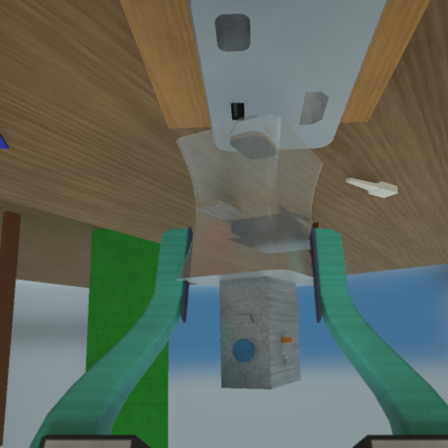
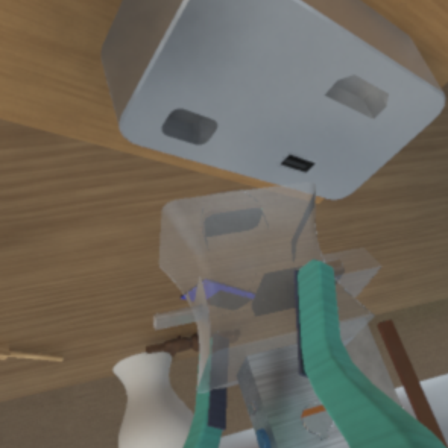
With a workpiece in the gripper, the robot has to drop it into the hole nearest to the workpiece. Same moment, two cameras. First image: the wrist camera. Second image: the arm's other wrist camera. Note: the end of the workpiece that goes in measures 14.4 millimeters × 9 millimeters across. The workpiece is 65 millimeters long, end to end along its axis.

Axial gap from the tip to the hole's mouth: 28.7 mm
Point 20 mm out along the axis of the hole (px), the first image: (235, 98)
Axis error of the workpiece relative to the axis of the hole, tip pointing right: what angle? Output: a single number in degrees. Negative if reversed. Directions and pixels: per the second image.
-1
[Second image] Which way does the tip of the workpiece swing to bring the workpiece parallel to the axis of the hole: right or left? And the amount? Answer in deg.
1° right
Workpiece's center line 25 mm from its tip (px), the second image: (257, 290)
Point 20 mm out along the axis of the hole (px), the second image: (209, 186)
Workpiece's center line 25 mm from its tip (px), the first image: (257, 217)
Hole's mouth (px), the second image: (190, 127)
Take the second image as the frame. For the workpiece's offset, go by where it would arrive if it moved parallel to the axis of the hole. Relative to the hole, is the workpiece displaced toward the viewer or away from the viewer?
Toward the viewer
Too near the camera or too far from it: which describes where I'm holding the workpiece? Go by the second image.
Too near the camera.
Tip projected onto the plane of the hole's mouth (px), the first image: (250, 29)
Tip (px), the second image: (224, 200)
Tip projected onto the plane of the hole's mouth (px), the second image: (194, 112)
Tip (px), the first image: (254, 124)
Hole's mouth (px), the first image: (233, 33)
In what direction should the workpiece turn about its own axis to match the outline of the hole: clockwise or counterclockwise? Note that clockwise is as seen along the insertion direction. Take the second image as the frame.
Clockwise
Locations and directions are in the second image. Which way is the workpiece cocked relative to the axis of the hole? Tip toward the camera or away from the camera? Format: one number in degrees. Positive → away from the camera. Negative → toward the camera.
-1
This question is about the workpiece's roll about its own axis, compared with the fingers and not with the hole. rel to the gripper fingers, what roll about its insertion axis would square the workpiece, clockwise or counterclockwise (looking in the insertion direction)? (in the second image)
clockwise
